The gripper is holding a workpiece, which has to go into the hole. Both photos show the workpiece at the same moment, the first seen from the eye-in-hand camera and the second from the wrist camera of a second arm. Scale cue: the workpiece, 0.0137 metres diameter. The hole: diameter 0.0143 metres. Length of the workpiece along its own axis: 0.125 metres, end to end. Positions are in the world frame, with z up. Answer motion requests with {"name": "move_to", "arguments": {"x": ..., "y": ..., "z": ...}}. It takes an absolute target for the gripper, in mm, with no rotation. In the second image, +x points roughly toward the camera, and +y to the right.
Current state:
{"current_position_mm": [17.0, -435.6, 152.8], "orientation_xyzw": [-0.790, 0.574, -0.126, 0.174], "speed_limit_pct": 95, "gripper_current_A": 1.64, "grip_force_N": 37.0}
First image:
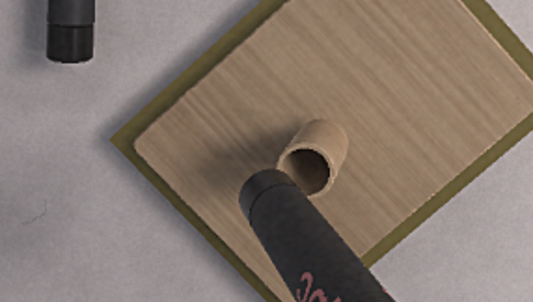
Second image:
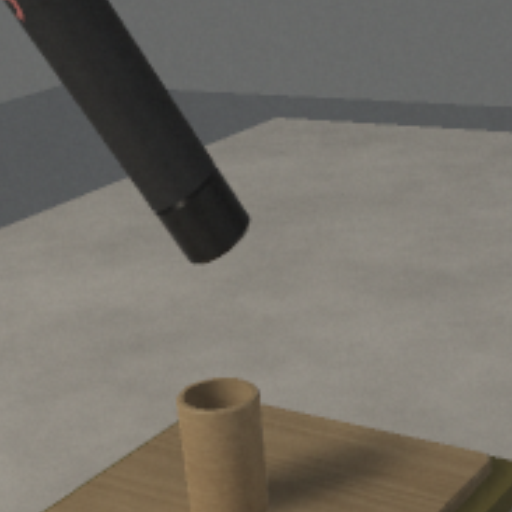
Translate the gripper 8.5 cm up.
{"name": "move_to", "arguments": {"x": 17.0, "y": -435.6, "z": 237.8}}
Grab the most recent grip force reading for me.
37.0 N
